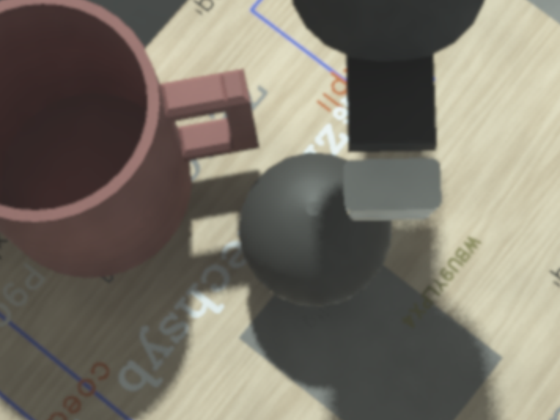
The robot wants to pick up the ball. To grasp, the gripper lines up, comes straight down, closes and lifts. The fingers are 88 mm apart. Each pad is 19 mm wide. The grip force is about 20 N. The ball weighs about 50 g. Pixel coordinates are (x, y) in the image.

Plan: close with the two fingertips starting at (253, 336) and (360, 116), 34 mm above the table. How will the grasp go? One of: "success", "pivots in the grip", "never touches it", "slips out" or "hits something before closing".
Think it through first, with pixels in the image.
Way in: clear.
The fingers overlap it by 21 mm from their tips.
Width at the pads: 52 mm
Once gripped, the pads press on it about 10° from head-on.
Weight: about 50 g
Center of mass: (315, 229), 2 mm horizontally from the middle of where it's gripped
The pads can hold that.
Answer: success
